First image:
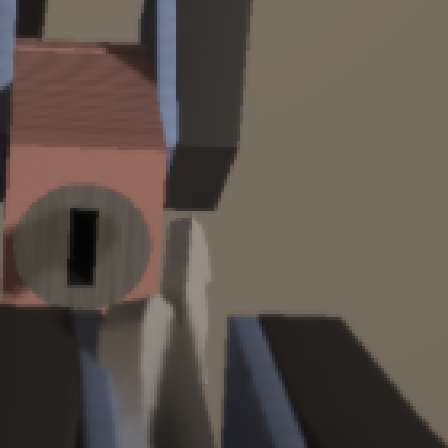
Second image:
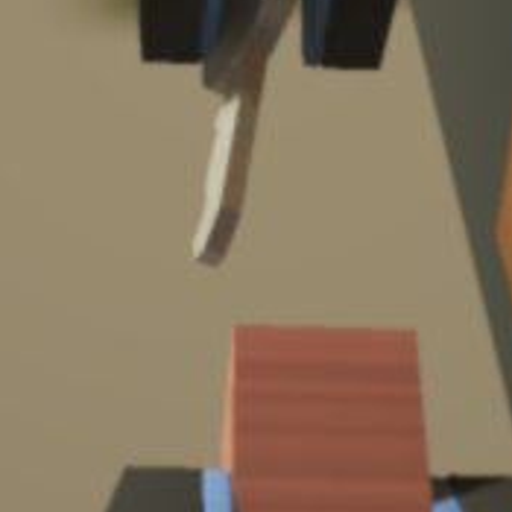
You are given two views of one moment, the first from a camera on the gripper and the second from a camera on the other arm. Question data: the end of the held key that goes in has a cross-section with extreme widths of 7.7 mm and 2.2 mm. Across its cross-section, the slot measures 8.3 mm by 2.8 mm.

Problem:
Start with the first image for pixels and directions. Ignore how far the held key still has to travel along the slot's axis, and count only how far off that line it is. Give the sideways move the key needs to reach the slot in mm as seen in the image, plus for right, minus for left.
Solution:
-10.7 mm
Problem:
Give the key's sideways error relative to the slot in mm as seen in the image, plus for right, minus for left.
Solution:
+10.7 mm
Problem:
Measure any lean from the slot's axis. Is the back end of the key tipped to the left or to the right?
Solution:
left
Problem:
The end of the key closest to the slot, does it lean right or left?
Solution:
It leans right.
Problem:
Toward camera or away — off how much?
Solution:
4.5 mm toward the camera.
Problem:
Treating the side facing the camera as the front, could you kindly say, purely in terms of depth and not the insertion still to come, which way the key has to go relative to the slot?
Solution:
Toward the back
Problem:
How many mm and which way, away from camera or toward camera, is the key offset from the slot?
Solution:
4.5 mm toward the camera.
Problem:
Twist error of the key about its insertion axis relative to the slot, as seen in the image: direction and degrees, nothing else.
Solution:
counterclockwise 19°
